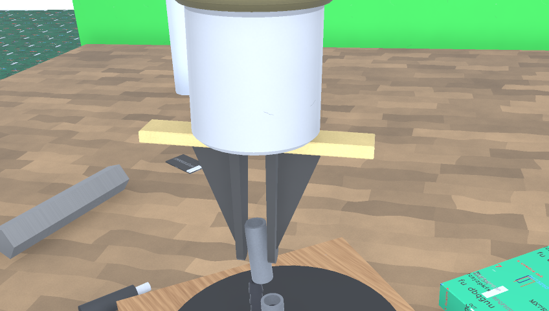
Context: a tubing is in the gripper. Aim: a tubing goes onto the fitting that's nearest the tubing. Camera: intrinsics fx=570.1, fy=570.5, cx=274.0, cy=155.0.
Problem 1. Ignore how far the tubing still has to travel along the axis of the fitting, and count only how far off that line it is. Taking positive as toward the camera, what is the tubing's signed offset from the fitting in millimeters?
+2 mm
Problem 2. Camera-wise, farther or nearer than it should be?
Nearer
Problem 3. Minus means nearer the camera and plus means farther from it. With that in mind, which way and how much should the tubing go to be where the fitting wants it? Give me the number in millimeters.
+2 mm
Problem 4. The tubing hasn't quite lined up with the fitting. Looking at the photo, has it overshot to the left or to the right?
It has overshot to the right.
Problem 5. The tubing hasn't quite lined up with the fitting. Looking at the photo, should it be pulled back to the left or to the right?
It should be pulled back to the left.
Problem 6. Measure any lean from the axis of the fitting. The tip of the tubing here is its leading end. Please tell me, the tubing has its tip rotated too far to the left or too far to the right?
Too far to the right.
